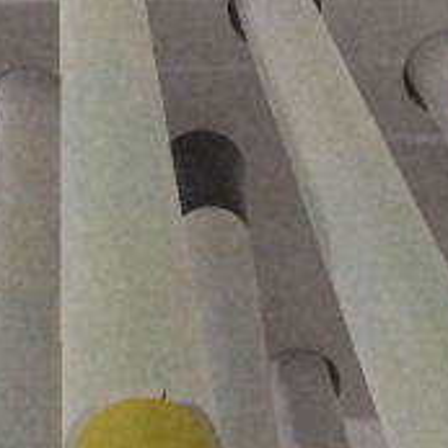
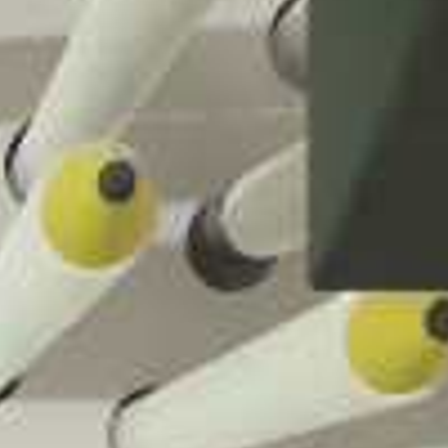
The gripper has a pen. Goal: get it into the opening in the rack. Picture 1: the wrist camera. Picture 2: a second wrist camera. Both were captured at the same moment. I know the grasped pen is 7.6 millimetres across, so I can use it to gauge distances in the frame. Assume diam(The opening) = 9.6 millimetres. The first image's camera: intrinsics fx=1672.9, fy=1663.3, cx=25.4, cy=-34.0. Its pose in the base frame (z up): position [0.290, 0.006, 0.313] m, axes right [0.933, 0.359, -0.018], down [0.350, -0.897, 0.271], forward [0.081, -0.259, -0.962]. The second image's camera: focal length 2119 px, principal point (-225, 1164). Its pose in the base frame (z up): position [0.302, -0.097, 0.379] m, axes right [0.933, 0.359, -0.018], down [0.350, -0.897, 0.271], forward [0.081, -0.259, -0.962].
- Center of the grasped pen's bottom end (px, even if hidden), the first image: (203, 174)
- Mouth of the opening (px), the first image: (200, 172)
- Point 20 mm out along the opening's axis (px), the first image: (218, 254)
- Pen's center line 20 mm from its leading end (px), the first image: (213, 273)
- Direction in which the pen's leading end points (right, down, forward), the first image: [0.05, -0.34, 0.94]
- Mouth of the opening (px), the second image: (233, 241)
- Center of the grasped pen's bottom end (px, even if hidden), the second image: (240, 224)
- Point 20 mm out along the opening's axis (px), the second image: (274, 209)
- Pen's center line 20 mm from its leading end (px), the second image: (273, 209)
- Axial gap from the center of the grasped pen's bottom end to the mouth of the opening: 3.3 mm
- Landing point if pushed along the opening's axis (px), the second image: (233, 230)
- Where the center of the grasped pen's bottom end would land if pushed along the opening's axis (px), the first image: (200, 162)
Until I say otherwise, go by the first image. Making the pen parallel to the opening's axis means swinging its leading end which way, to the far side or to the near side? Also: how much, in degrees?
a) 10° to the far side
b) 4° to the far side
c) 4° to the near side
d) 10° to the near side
b
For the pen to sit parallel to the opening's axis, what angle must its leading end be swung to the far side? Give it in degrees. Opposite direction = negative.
4
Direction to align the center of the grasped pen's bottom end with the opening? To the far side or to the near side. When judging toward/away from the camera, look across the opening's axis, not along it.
Far side
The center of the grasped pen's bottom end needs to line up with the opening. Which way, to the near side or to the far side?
Far side
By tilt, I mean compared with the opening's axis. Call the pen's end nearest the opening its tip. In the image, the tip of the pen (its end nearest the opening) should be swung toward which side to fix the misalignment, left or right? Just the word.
left
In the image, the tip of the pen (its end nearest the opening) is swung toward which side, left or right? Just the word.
right
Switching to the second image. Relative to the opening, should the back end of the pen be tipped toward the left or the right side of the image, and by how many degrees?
Toward the right side, 2 degrees
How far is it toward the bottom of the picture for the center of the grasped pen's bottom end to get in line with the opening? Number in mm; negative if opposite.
1.1
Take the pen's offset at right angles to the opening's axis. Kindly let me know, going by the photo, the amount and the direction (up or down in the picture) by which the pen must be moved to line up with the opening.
Down, 1.1 mm
